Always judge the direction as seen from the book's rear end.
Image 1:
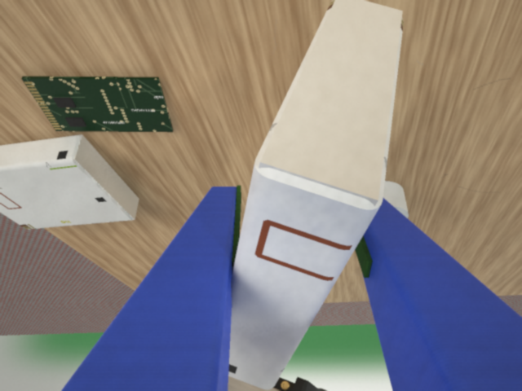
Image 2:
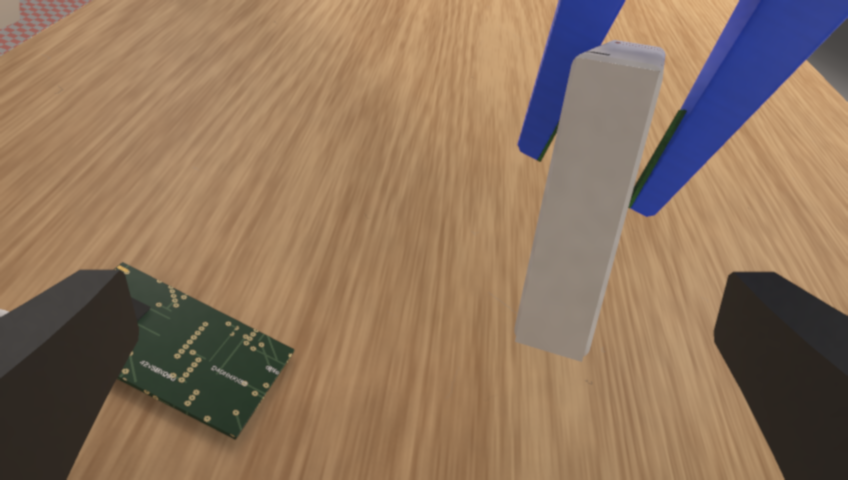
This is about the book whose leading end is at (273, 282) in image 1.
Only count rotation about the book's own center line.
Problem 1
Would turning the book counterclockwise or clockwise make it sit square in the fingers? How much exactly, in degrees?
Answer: 18 deg counterclockwise
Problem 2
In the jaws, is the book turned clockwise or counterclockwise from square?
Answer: clockwise
